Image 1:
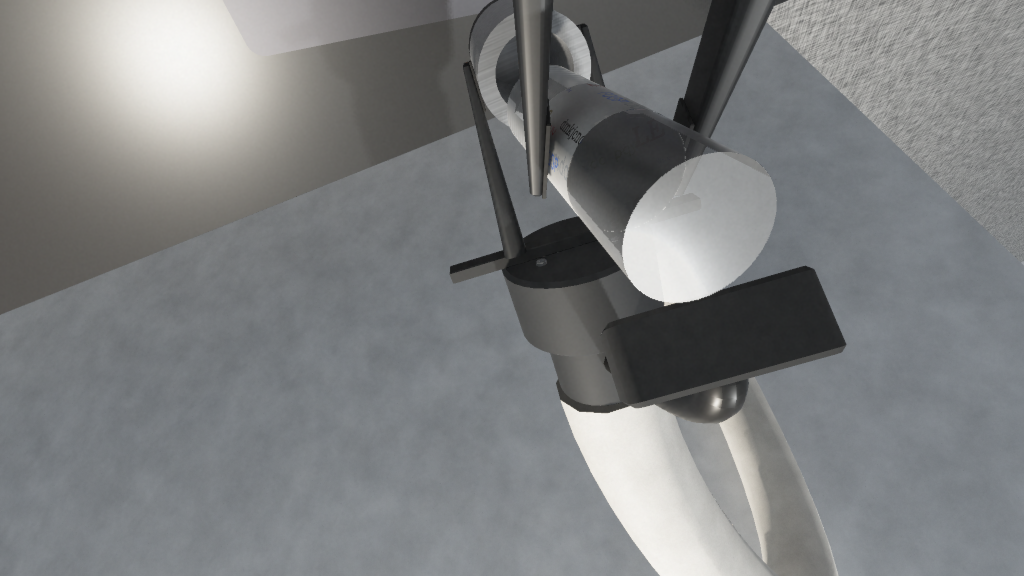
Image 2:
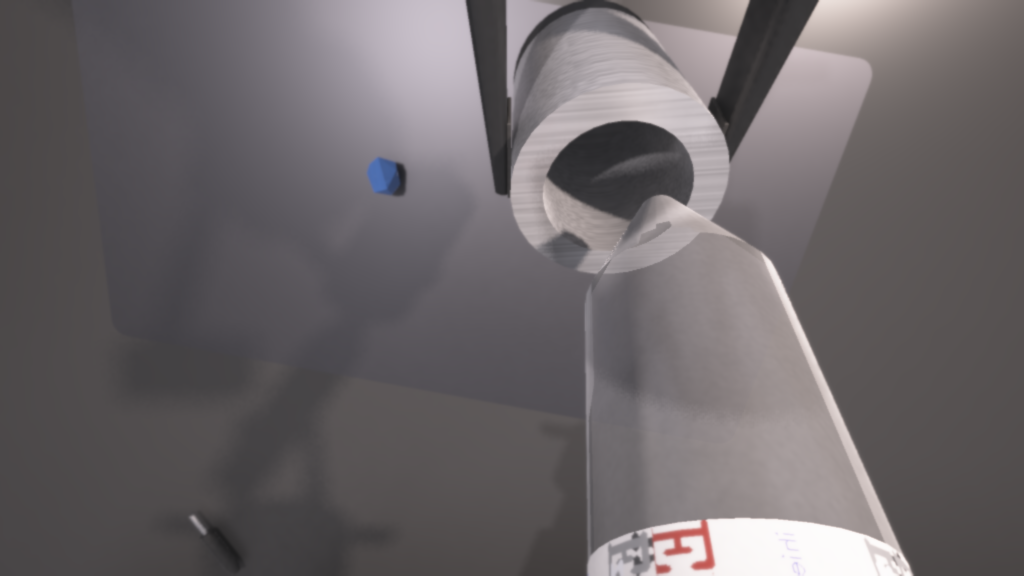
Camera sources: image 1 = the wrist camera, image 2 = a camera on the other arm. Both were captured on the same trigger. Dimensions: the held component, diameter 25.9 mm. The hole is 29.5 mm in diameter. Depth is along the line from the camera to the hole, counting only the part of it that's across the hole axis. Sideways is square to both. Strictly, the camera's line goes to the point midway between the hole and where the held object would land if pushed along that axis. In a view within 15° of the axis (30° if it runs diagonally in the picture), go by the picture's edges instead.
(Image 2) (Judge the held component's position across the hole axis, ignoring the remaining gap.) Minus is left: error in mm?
5.9 mm
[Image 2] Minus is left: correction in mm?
-5.9 mm
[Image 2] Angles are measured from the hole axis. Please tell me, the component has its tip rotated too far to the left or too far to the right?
Too far to the right.
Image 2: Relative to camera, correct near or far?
Far
